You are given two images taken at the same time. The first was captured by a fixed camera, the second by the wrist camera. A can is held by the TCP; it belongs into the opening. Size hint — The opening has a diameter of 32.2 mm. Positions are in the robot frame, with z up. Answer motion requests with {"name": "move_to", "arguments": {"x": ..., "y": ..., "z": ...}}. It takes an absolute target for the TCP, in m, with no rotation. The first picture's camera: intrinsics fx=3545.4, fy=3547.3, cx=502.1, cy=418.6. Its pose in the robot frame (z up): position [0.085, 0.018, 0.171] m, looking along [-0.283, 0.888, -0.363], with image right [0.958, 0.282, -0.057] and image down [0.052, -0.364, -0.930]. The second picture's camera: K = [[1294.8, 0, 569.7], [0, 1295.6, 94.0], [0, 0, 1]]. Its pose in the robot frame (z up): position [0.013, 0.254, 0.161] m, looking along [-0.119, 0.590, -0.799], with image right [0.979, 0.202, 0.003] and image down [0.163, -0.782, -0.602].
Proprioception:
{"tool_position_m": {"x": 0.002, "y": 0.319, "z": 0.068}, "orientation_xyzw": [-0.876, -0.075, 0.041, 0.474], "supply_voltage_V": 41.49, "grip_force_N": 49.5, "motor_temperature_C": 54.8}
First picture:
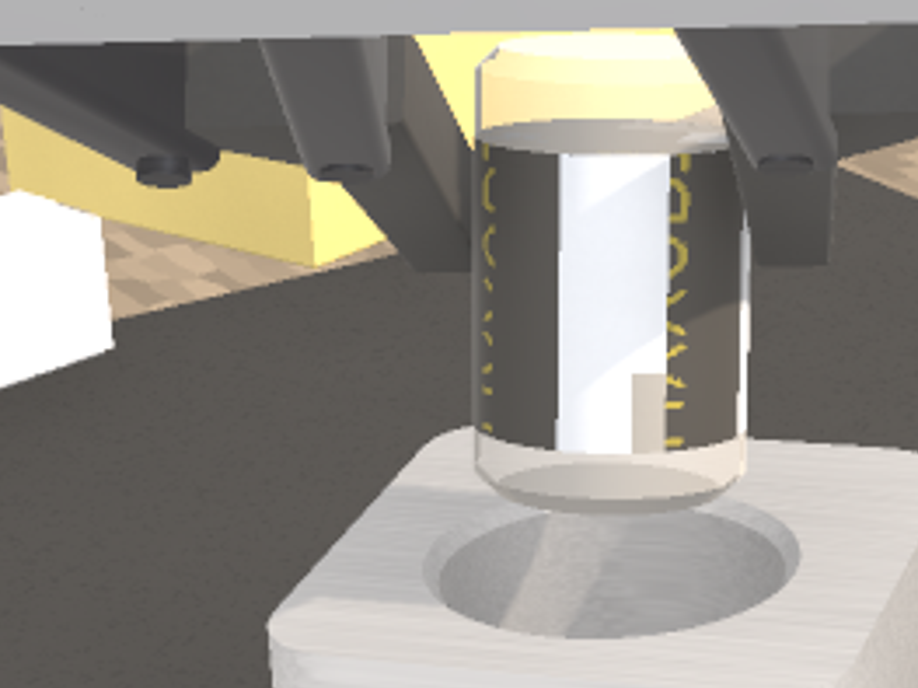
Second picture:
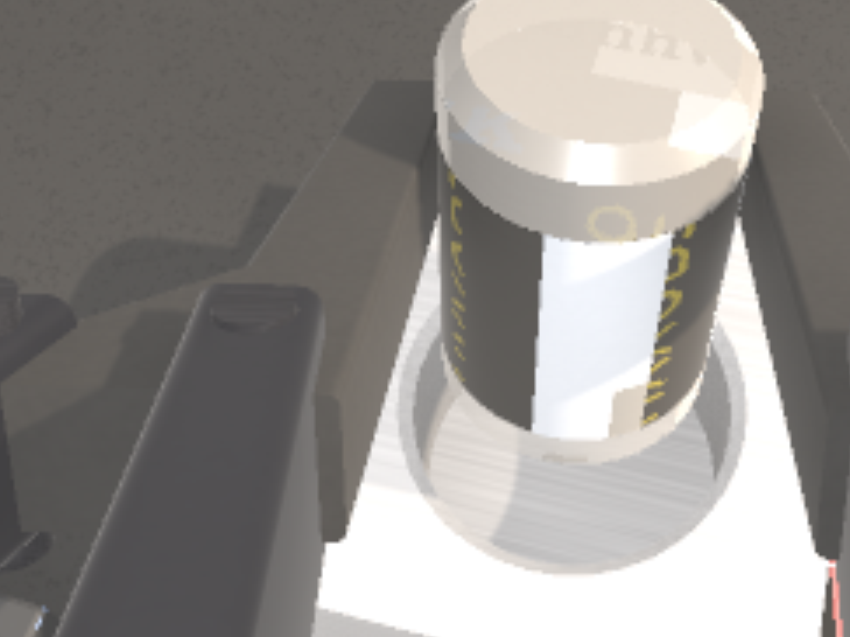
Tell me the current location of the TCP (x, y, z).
{"x": 0.002, "y": 0.319, "z": 0.068}
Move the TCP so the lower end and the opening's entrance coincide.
{"name": "move_to", "arguments": {"x": 0.002, "y": 0.318, "z": 0.061}}
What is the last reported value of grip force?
49.5 N
